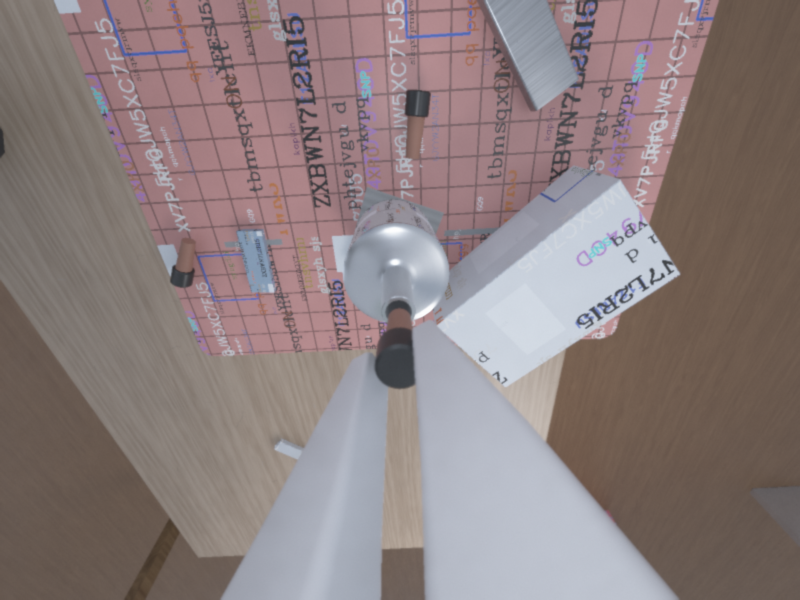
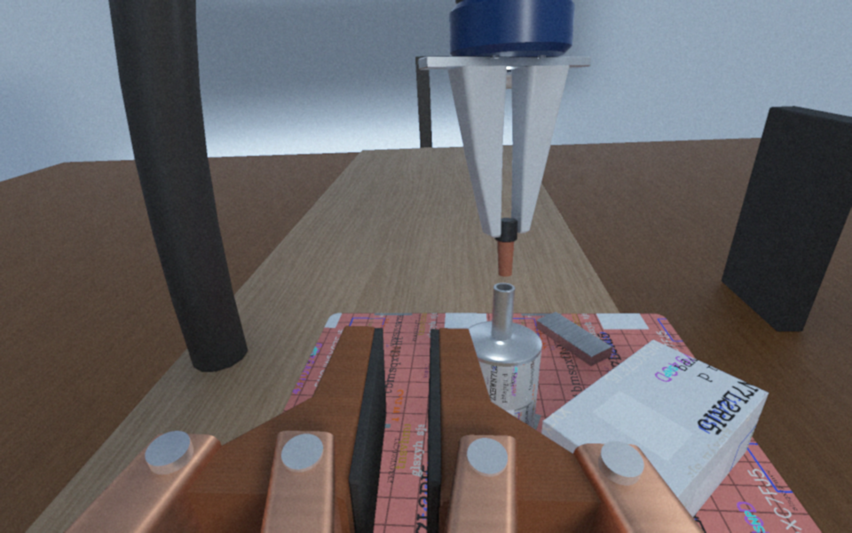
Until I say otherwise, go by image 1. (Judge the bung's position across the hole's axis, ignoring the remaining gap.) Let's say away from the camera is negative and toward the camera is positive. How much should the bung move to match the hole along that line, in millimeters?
-1 mm
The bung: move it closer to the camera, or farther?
Farther
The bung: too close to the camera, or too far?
Too close
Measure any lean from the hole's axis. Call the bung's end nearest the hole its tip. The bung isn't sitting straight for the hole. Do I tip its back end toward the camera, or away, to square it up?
Away
